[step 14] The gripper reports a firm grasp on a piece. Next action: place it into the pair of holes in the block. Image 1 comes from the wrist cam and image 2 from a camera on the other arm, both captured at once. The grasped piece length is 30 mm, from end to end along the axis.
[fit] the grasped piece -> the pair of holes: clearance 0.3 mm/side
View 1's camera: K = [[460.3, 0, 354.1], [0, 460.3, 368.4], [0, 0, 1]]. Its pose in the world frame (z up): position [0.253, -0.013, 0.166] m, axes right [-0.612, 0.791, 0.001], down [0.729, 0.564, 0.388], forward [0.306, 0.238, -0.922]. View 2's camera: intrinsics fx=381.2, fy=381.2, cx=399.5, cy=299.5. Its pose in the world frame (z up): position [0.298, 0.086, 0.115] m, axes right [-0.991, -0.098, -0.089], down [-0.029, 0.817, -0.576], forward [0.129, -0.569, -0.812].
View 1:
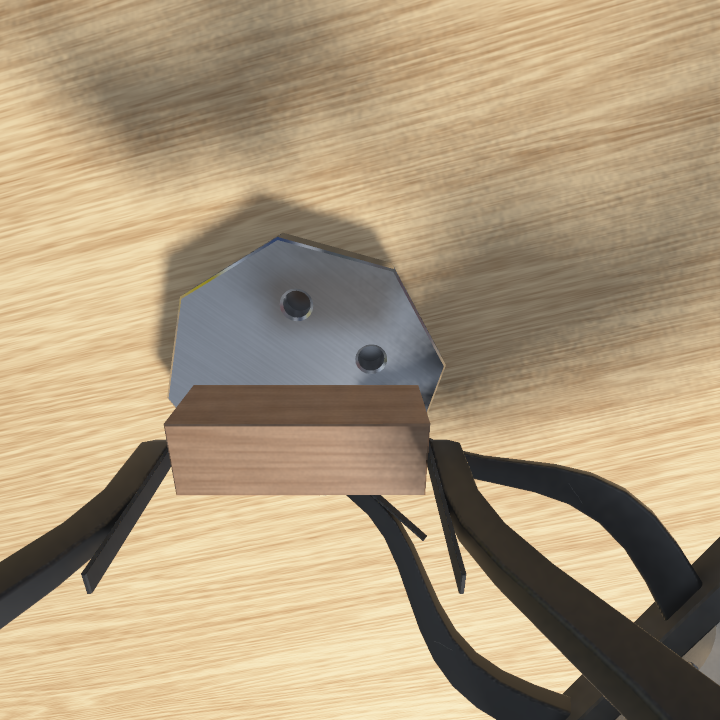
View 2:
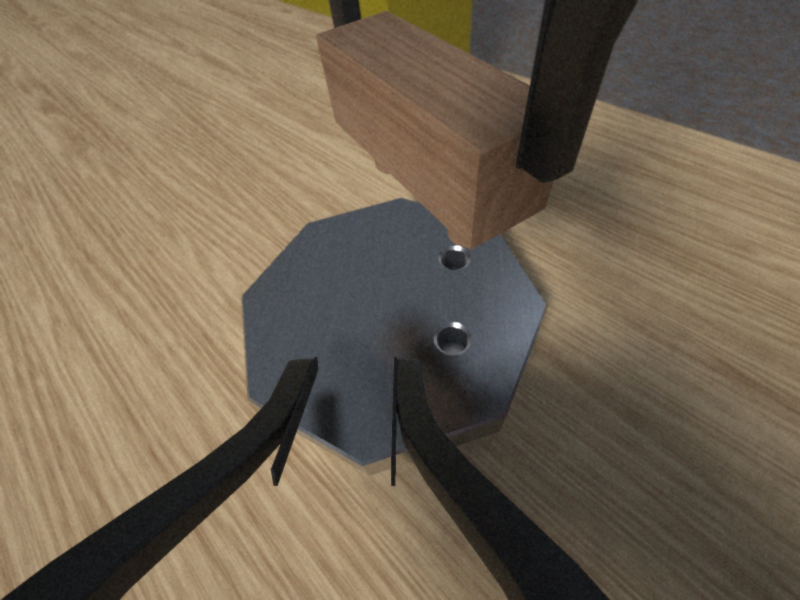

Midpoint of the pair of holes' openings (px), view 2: (453, 295)
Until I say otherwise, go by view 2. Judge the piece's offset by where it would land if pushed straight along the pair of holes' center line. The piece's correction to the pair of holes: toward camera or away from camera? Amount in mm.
Toward camera, 0.8 mm.
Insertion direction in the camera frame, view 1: [0.00, -0.39, 0.92]
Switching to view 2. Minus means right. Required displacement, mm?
-7.5 mm
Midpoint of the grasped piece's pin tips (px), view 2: (426, 196)
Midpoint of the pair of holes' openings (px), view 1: (334, 332)
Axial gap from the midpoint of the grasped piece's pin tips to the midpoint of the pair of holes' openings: 40.1 mm
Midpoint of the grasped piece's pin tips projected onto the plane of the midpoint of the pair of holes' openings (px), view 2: (430, 293)
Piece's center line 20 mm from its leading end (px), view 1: (303, 437)
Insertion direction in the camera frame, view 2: [0.09, 0.58, 0.81]
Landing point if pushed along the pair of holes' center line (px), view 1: (320, 348)
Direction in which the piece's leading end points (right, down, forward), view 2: [0.08, 0.58, 0.81]
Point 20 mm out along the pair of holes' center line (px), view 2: (455, 253)
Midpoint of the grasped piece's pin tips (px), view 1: (310, 399)
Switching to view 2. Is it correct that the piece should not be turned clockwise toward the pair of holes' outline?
No
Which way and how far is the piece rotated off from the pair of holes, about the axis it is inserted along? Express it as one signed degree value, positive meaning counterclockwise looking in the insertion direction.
+37.7°
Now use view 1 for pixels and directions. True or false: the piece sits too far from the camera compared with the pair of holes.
True
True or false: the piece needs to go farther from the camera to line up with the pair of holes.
False
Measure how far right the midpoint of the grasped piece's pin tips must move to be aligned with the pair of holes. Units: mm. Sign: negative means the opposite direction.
4.0
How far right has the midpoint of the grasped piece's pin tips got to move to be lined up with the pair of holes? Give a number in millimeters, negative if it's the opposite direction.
4.0
